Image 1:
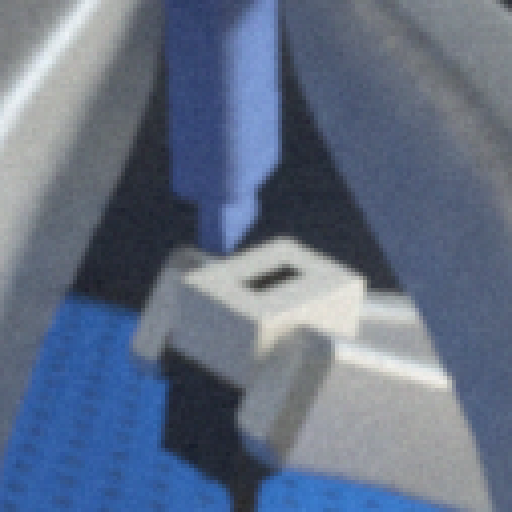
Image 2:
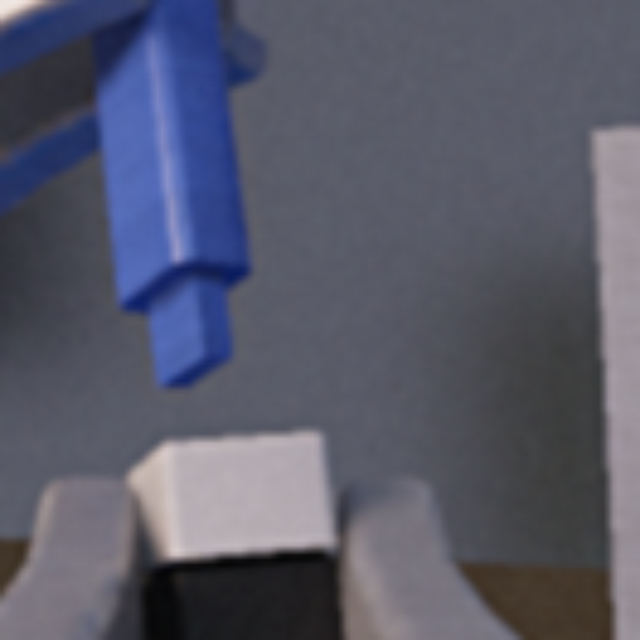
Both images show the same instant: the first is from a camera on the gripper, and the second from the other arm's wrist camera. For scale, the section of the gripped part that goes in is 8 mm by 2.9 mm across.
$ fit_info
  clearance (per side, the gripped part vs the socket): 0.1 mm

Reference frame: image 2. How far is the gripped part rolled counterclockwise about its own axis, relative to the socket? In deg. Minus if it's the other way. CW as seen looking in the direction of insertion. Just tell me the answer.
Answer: +21
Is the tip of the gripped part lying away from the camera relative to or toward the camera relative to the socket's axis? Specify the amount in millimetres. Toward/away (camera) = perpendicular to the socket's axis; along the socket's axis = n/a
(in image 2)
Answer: Away, 8.3 mm
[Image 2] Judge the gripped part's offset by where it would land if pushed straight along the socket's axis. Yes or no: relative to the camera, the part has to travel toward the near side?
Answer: Yes
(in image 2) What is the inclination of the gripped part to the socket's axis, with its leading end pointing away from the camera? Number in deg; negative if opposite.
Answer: -10
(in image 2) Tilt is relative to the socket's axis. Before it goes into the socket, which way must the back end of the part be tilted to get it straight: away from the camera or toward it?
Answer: The back end must be tilted 10° toward the camera.
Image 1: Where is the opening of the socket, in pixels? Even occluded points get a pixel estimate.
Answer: (272, 278)
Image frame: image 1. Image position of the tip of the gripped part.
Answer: (228, 233)
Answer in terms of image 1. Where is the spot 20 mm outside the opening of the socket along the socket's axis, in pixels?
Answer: (295, 117)
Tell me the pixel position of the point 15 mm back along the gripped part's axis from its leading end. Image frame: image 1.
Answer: (224, 113)
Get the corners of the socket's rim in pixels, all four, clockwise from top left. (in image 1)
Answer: (237, 282), (287, 263), (307, 274), (258, 294)
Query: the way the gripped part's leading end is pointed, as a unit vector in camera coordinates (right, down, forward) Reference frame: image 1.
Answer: [0.02, 0.92, 0.39]
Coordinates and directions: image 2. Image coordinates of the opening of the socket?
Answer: (222, 453)
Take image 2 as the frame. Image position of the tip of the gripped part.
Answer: (195, 372)
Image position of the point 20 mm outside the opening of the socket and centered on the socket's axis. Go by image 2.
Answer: (199, 212)
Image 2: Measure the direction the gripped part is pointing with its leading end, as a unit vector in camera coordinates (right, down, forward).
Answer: [0.12, 0.97, -0.23]
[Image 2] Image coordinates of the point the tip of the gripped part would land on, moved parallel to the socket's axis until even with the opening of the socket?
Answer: (204, 467)
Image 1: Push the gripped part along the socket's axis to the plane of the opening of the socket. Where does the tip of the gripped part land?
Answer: (219, 298)
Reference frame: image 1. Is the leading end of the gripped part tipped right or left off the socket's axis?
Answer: Right
